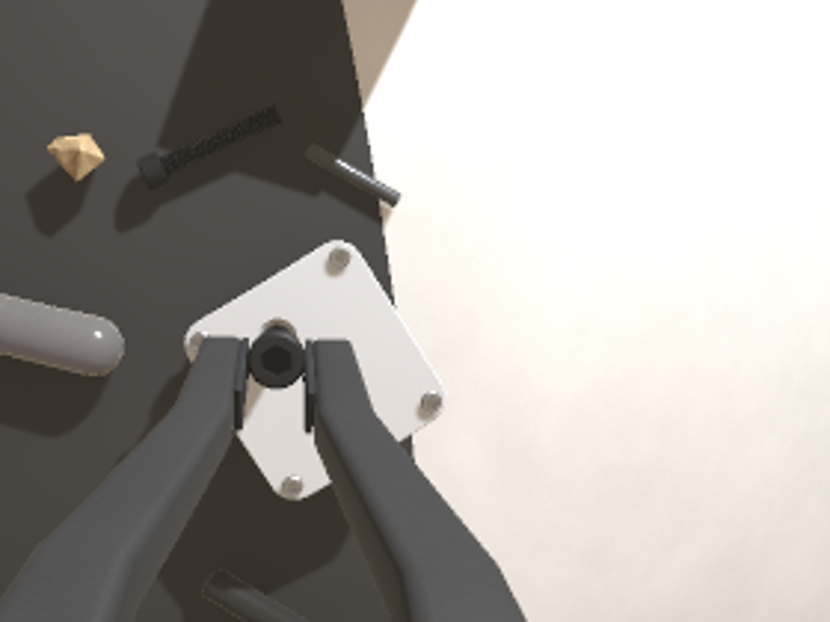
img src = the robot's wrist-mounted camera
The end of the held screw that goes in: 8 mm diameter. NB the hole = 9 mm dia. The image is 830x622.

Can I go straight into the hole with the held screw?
Yes. It's lined up and straight, so guide it straight in.
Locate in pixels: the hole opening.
[277, 338]
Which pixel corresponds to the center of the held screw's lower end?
[277, 338]
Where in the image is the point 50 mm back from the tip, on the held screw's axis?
[276, 361]
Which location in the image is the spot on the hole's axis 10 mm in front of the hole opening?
[277, 341]
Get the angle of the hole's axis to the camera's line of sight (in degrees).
6 degrees
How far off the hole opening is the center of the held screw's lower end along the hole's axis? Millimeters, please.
Can't tell exactly when looking along the axis: roughly 0 to 17 mm. A side view would settle it.
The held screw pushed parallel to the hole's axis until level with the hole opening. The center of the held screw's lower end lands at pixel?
[277, 337]
